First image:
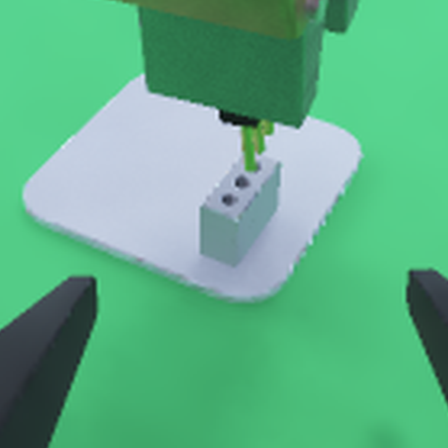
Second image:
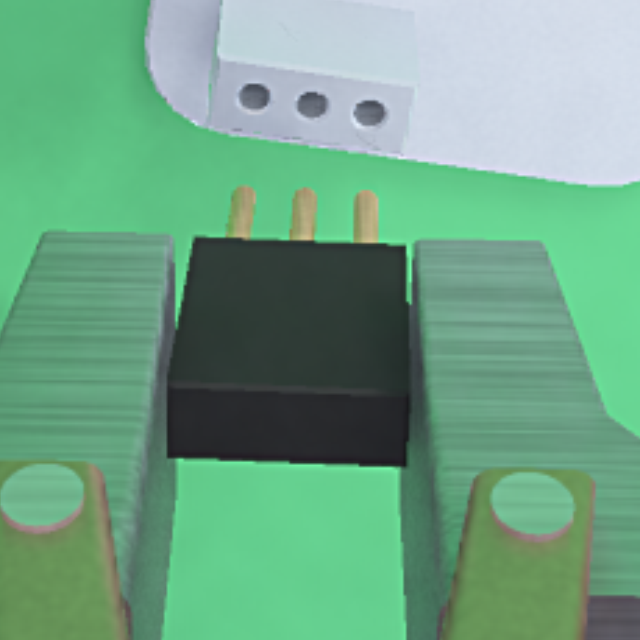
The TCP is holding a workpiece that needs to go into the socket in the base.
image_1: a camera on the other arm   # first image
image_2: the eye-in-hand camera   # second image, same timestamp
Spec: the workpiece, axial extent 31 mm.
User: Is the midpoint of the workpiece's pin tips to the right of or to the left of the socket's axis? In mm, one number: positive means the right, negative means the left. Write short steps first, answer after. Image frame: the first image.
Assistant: Tip at [259, 150], socket at [242, 182]
Gap along the axis ≈ 9.0 mm
Pushed straight in, it lands at [257, 187]
Its miss has a component of 15.8 px to the right
Scale that way ≈ 5.53 px/mm
Offset = 15.8 / 5.53 = 2.9 mm
=> 2.9

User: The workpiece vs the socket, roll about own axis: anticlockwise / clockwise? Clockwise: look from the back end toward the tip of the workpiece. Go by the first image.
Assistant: Anticlockwise

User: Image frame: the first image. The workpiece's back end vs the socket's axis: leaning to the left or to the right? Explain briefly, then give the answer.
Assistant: Tip at [259, 150]
10 mm back along its center line: [255, 104]
If it were straight, that would be at [262, 104]
The difference has a component of 7.4 px to the left
At about 6.01 px/mm, that's 7.4 / 6.01 = 1.2 mm
Its back end leans asin(1.2 / 10) = 7° that way, so its tip points to the right
=> Left

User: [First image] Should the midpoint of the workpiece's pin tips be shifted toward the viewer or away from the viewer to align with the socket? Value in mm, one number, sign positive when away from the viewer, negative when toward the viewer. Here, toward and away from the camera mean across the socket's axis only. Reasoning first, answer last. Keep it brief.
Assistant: The first image: tip at [259, 150], socket at [242, 182]
The second image: tip at [305, 198], socket at [311, 107]
Let g be the gap along the axis, d the offset away from the first image's camera, and s the offset to the right in the first image
s ≈ 2.9 mm
In the first image it looks 5.7 mm out along the axis: 0.74 g + 0.68 d - 0.01 s = 5.7
In the second image it looks -0.5 mm across the axis (right is positive): 0.96 d + 0.27 s = -0.5
Solving: g = 9.0 mm, d = -1.3 mm
=> 1.3

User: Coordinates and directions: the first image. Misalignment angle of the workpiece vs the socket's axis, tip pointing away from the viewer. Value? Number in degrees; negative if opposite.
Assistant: 0

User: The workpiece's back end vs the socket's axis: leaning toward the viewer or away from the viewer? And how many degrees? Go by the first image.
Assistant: 0 deg

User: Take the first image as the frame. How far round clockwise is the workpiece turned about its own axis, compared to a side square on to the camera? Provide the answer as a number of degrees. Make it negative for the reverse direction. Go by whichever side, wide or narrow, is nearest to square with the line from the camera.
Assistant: 22
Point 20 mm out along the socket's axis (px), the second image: [310, 251]
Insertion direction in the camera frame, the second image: [-0.01, -0.43, 0.90]
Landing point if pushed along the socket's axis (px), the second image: [306, 137]
